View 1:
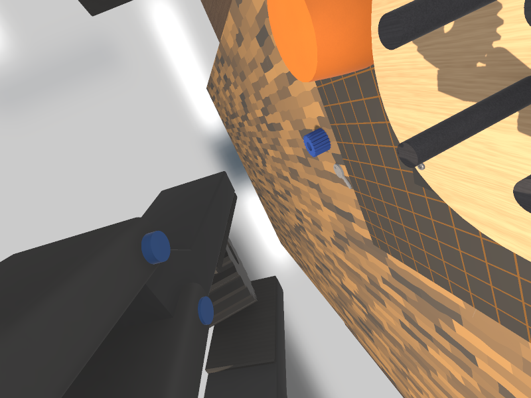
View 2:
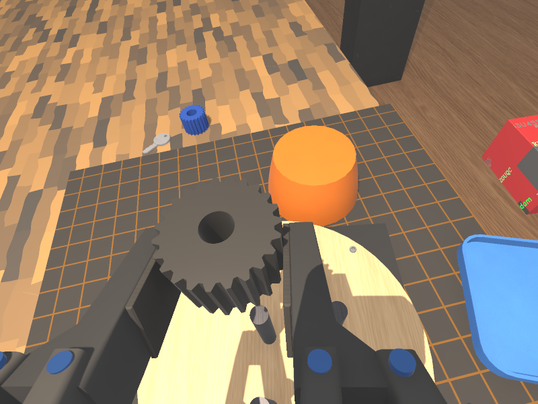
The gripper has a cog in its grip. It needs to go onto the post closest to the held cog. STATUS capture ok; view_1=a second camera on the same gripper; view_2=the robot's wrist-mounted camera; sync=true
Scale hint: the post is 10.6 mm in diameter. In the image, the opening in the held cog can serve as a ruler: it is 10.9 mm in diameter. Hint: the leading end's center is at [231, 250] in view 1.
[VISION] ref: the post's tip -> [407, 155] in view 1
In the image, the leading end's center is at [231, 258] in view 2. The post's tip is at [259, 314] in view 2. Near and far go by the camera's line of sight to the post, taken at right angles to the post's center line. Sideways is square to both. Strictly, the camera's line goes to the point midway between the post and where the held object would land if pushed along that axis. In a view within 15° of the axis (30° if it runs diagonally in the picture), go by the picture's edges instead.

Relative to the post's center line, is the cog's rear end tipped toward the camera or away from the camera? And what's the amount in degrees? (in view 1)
1° away

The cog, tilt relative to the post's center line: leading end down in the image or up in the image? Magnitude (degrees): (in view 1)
0°
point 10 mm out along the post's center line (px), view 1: [385, 167]
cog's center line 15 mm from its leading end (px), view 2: [221, 238]
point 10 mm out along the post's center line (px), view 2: [256, 309]
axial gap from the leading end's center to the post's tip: 74.8 mm
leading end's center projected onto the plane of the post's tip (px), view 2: [257, 314]
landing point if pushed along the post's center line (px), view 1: [407, 156]

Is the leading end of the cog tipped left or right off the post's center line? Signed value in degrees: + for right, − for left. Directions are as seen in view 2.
0
